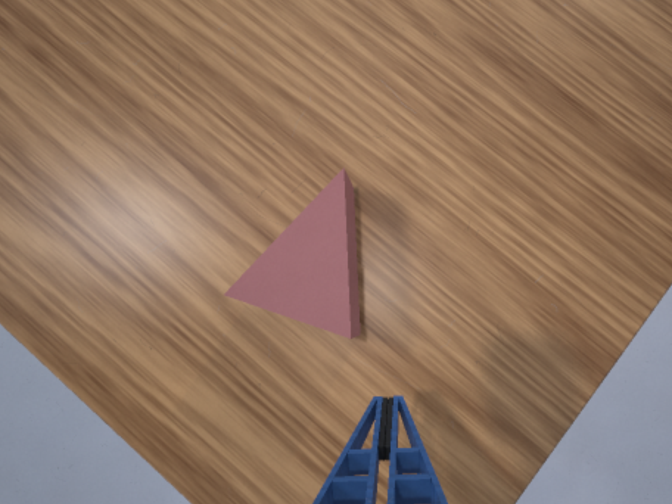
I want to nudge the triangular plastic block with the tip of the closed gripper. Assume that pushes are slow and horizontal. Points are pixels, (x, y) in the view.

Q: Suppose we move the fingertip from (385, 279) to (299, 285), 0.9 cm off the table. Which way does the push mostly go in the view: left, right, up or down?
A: left

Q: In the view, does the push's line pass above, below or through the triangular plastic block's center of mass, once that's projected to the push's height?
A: Below it

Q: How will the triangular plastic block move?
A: It slides, and turns clockwise by about 55° (seen from above).
